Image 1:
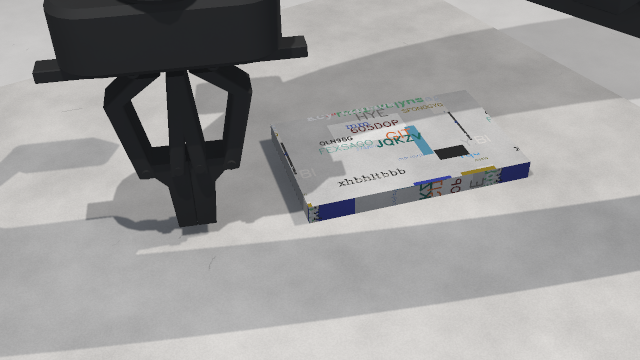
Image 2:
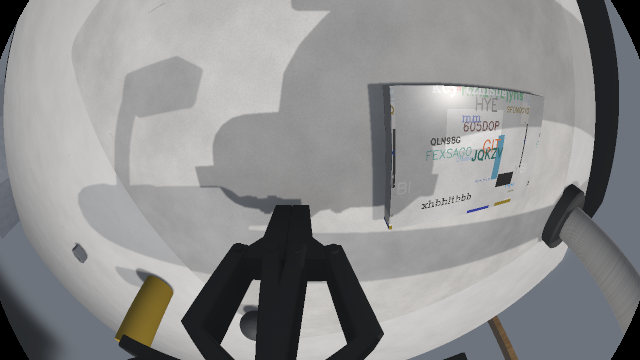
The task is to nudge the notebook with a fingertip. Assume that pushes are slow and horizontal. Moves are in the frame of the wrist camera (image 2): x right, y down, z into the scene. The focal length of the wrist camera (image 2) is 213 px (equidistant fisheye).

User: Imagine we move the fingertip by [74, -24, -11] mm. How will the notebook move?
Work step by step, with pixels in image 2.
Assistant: The push goes from [293, 216] to [424, 173].
In image 2, it goes mostly right.
The center of mass is at [479, 153].
The push's line passes through the center of mass.
Pushing right, through the center of mass, slides it with almost no turn.
Answer: It slides along with almost no turn.
